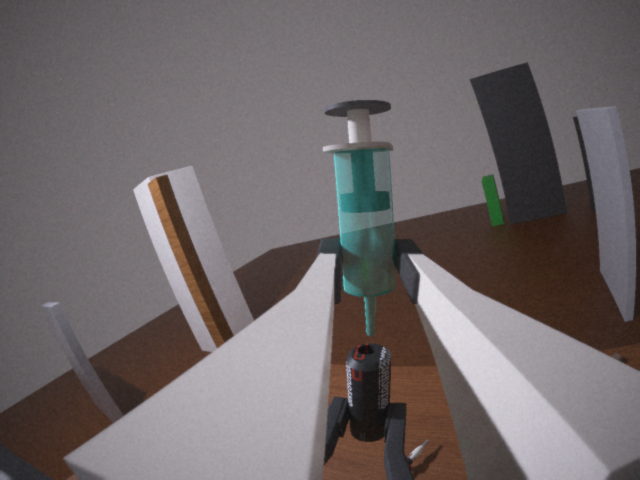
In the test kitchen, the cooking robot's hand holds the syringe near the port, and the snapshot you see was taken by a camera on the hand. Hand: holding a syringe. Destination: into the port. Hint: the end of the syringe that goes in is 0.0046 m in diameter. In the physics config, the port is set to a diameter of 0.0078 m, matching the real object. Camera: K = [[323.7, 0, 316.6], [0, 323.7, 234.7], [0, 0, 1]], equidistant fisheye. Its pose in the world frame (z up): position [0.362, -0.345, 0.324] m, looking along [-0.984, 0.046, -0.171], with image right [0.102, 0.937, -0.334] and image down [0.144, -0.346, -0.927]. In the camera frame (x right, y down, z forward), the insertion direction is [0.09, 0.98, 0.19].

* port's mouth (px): [366, 349]
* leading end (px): [371, 333]
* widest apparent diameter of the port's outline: 19 px
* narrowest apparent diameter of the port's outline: 10 px
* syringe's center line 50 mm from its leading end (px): [366, 214]
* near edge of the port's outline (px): [366, 354]
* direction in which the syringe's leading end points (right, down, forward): [0.09, 0.98, 0.19]
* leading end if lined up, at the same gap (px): [366, 337]
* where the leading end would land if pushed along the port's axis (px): [371, 345]
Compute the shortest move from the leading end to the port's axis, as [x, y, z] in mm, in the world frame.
[2.6, -2.7, 0.6]
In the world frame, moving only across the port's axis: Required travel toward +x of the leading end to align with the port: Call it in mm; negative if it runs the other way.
+2.6
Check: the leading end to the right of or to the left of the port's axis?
right
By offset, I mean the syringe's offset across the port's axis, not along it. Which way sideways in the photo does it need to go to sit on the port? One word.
left
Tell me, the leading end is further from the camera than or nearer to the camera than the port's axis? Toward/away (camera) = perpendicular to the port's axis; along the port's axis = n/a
further
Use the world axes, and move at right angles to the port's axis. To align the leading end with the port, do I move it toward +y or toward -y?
-y
